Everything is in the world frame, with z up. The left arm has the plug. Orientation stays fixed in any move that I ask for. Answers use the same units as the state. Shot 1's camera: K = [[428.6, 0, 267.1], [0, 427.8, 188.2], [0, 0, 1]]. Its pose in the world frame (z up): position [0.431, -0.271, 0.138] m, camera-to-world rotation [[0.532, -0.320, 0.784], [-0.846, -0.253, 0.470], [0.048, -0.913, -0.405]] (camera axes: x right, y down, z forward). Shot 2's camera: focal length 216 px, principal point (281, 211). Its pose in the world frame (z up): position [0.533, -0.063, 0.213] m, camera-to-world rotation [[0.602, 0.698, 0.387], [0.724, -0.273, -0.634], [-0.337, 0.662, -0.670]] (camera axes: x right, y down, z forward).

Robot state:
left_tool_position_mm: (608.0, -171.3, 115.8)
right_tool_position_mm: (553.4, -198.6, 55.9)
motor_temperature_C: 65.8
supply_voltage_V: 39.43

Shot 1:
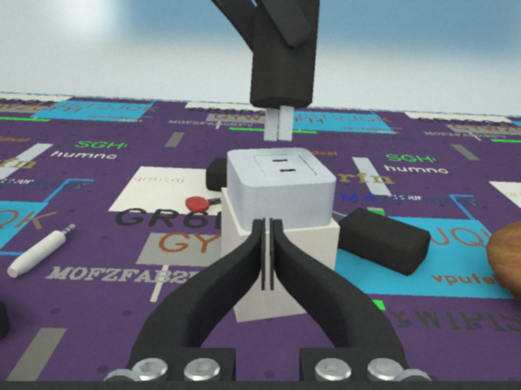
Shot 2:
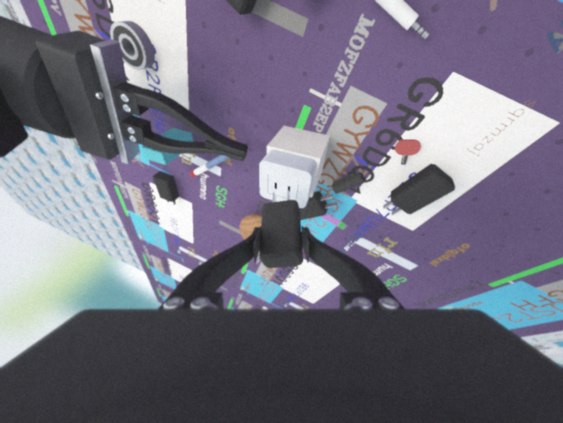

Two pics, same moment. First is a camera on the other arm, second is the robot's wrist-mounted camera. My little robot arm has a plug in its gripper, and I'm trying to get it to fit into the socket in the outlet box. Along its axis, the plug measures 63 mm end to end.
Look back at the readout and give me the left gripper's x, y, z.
(608.0, -171.3, 115.8)

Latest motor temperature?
65.8 C

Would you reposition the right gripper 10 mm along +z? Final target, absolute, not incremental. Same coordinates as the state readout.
(553.4, -198.6, 65.9)
